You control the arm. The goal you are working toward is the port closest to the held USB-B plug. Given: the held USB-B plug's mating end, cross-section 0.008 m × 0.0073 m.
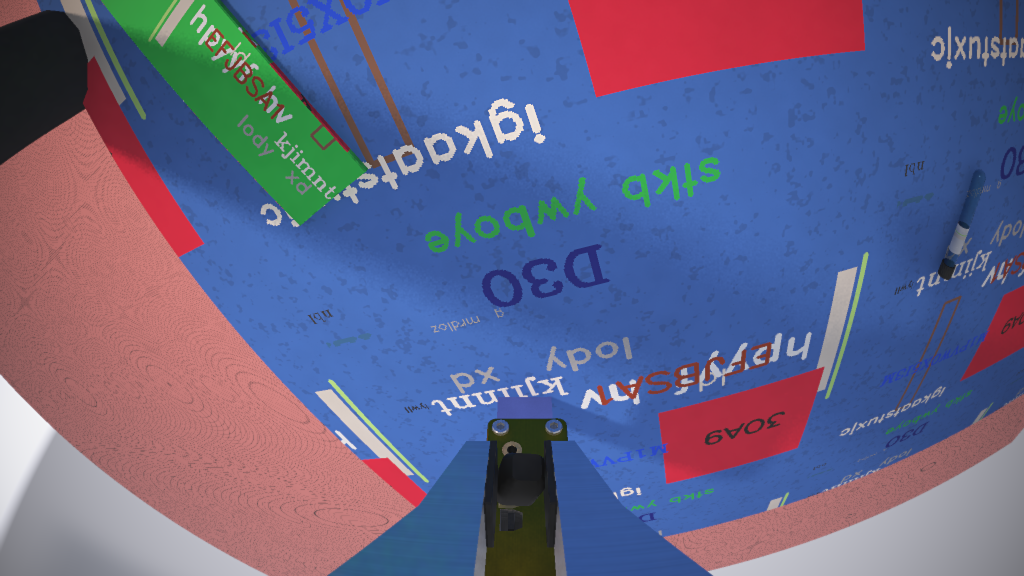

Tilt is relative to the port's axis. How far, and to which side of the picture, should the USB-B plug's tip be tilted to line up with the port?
8° to the right
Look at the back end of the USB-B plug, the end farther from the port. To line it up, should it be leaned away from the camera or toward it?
Away
